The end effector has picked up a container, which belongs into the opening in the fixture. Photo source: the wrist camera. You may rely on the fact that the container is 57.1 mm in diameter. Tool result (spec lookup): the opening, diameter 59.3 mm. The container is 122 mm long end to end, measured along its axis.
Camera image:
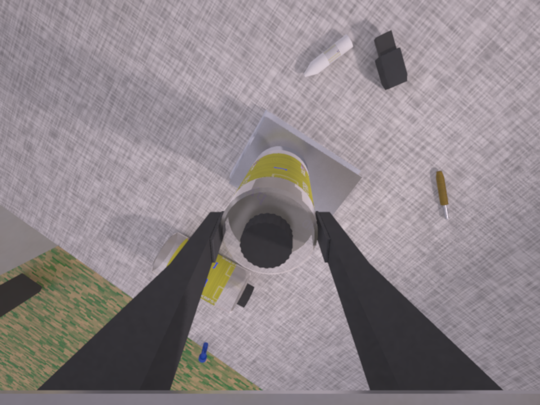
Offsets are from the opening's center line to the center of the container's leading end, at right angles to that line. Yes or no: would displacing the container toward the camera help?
No
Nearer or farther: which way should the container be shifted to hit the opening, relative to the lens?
Farther
